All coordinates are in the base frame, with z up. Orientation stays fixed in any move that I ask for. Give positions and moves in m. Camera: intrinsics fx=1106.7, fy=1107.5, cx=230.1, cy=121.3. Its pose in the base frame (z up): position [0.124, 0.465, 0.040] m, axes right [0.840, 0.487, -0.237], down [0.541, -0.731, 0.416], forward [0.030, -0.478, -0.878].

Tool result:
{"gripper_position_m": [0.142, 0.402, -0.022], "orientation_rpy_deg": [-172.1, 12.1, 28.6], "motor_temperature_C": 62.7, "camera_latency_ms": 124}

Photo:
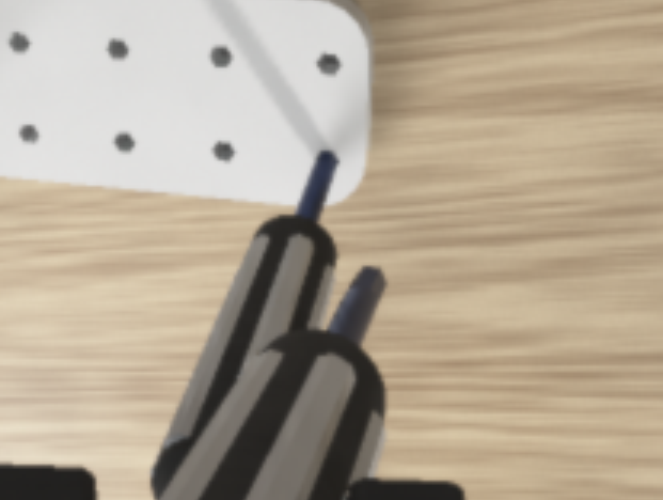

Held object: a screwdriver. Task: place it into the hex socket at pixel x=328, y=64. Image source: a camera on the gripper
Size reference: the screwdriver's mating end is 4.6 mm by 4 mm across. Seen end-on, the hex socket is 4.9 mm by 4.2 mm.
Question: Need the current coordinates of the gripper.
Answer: [0.142, 0.402, -0.022]
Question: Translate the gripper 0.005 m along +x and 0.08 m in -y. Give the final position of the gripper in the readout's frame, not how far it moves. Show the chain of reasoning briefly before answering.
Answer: Now at [0.142, 0.402, -0.022]
Move by [0.005, -0.080, 0.000]
x: 0.142 + 0.005 = 0.147
y: 0.402 - 0.080 = 0.322
z: -0.022 + 0.000 = -0.022
Answer: [0.147, 0.322, -0.022]
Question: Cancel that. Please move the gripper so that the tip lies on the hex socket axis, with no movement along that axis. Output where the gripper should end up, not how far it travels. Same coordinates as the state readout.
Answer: [0.125, 0.399, -0.022]
